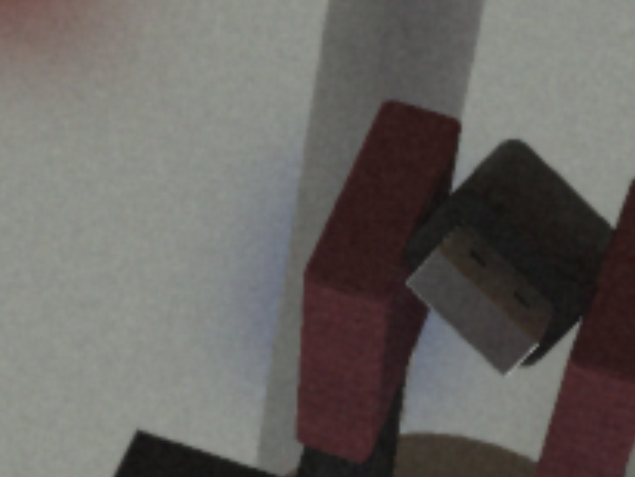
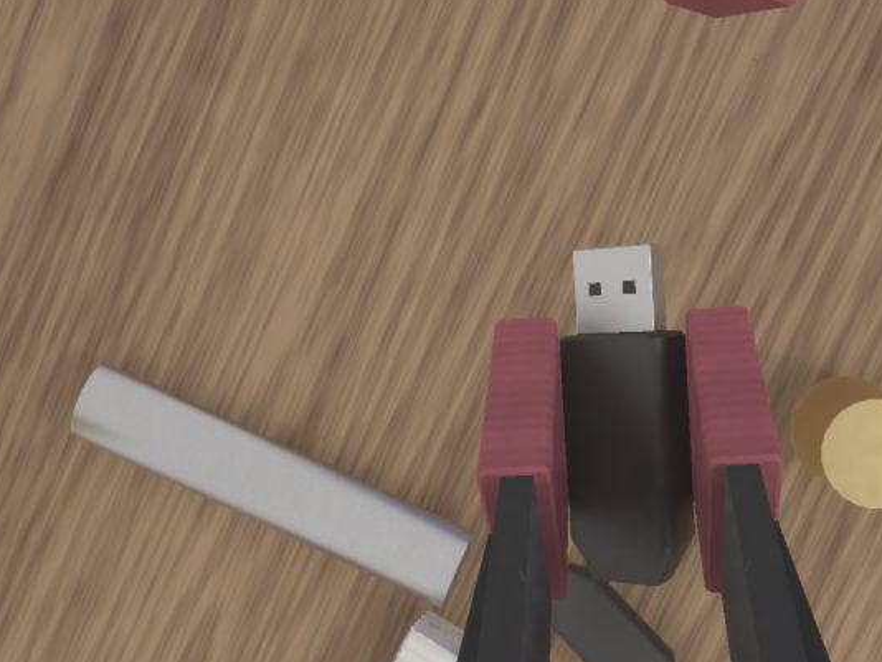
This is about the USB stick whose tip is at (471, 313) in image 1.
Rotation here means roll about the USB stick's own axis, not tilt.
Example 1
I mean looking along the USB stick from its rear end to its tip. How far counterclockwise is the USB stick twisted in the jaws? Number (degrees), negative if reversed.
+27
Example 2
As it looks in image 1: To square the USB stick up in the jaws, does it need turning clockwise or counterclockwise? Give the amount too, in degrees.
Counterclockwise, 27°
